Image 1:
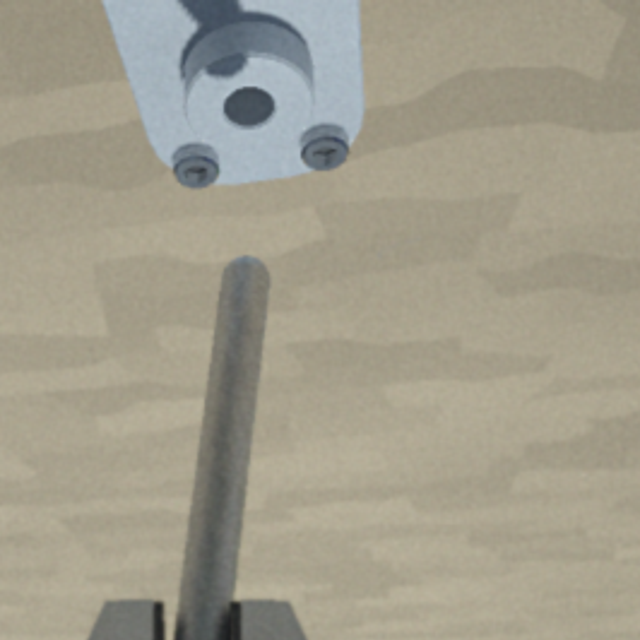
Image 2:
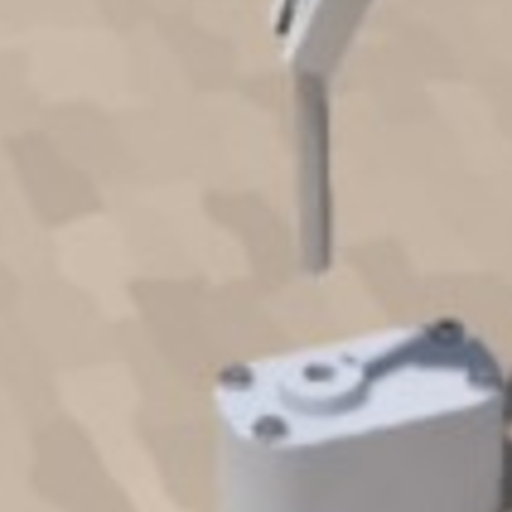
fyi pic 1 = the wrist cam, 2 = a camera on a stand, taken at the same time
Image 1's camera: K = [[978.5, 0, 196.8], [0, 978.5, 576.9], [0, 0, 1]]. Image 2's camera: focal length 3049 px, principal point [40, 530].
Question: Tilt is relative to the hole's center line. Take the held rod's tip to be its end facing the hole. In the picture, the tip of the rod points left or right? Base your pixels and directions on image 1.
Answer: right

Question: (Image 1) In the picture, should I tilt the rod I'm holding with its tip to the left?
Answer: Yes

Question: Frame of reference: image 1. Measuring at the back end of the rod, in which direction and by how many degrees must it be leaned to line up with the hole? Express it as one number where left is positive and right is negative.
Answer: -7°
